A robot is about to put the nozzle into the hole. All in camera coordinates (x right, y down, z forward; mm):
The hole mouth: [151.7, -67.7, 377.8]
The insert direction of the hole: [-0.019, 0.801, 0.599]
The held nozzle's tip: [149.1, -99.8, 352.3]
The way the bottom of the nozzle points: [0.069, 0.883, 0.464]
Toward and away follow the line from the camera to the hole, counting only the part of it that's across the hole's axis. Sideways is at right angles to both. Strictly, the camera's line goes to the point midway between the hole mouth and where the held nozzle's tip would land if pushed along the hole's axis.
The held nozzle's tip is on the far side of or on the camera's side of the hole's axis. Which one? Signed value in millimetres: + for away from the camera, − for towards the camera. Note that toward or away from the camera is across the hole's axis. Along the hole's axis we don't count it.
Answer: -2.5
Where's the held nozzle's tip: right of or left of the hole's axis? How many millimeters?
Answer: 2.6 mm left
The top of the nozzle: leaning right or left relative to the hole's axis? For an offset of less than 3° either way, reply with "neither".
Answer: Left
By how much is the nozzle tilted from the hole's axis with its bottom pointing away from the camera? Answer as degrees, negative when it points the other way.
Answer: -6
